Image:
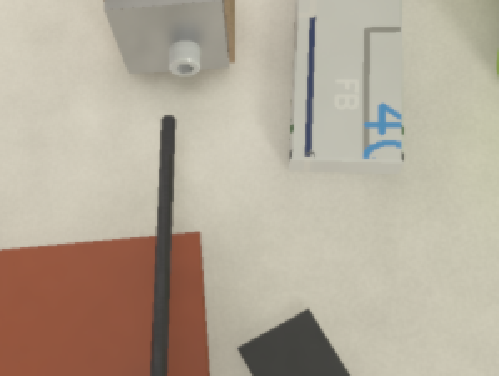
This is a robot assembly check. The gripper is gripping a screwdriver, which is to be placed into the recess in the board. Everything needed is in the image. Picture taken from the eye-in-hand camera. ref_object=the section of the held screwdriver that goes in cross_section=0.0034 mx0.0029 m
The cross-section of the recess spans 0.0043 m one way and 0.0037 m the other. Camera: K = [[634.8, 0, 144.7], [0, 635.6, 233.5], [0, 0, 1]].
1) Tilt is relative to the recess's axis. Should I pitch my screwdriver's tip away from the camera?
No.
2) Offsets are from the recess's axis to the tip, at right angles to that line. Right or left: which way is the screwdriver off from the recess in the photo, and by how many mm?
Left, 3.3 mm
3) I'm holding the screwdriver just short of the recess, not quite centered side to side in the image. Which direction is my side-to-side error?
Leftward.
